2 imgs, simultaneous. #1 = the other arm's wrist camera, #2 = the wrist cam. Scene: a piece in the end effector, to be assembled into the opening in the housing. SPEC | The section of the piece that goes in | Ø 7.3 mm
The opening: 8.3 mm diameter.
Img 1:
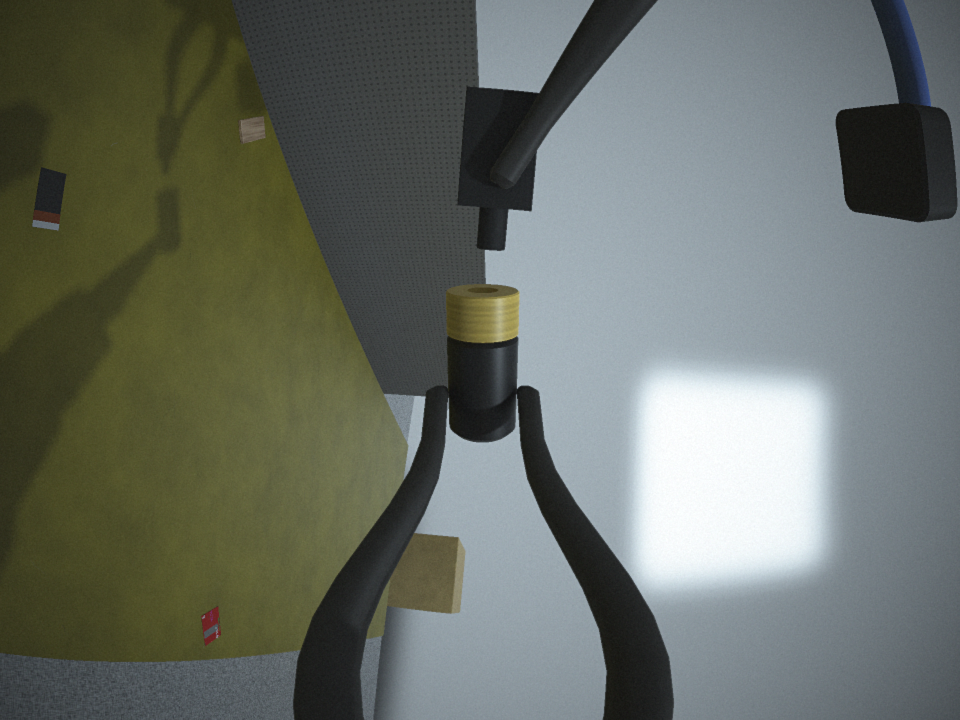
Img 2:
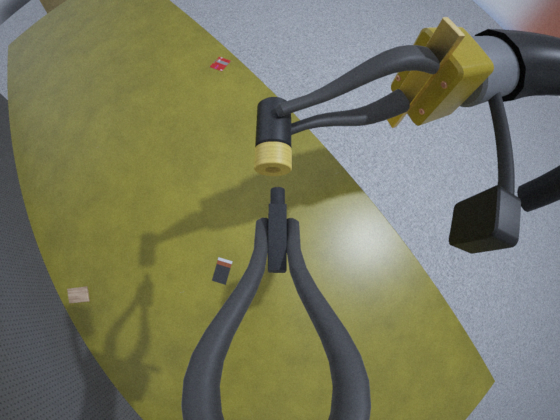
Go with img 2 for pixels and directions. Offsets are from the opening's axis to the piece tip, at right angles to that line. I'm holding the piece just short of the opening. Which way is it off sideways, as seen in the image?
Right.
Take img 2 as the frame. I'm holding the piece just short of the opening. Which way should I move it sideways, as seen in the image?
Left.
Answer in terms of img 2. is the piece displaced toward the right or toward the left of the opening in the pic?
toward the right
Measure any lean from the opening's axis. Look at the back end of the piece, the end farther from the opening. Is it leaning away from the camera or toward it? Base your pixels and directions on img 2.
Toward it
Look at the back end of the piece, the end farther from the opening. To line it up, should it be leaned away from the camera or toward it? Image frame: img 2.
Away
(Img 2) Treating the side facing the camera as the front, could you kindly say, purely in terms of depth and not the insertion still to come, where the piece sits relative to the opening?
In front of it
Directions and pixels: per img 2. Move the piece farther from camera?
Yes
